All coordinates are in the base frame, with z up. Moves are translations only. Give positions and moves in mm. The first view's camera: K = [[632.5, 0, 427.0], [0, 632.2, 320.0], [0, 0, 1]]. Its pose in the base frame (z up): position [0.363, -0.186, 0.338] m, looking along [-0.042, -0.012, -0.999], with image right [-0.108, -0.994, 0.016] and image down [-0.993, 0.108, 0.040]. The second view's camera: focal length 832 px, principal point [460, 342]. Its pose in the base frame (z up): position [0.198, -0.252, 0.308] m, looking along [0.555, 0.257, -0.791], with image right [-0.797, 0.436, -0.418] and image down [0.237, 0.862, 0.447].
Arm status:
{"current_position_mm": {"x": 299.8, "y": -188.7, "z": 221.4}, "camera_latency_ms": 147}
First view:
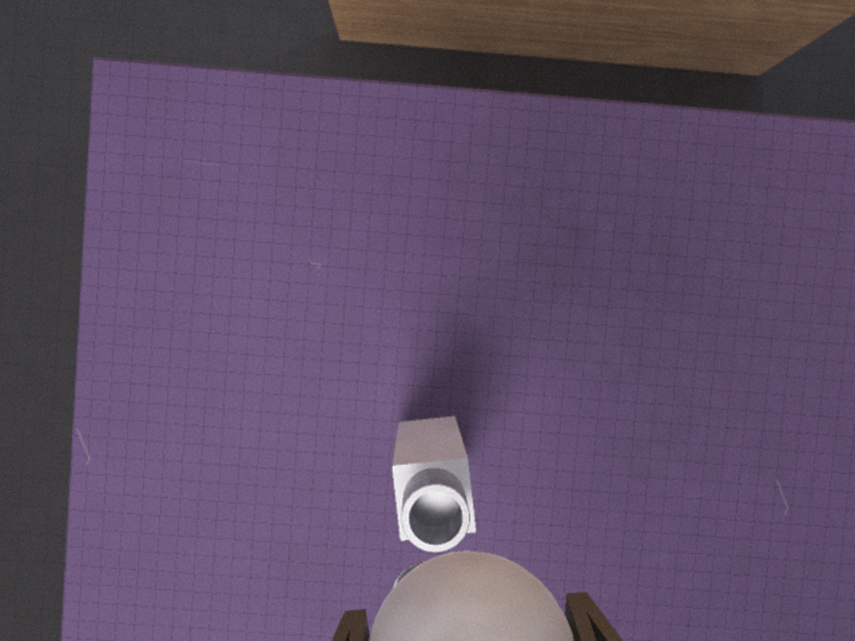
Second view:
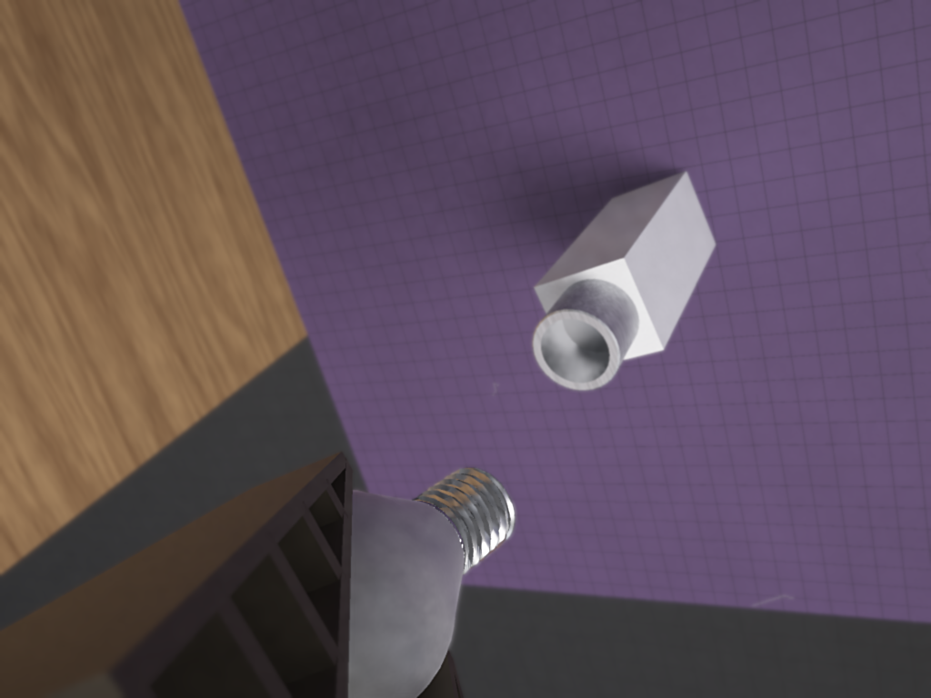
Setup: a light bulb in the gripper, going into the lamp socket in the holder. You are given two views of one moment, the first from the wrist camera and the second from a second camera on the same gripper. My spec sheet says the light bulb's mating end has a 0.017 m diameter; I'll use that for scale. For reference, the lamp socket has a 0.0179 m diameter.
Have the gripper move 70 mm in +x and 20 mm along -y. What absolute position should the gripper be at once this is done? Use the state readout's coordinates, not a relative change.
{"x": 369.8, "y": -208.7, "z": 221.4}

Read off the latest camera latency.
147 ms

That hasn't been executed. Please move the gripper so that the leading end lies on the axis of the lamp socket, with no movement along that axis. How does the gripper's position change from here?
{"x": -2.4, "y": -4.0, "z": 0.0}
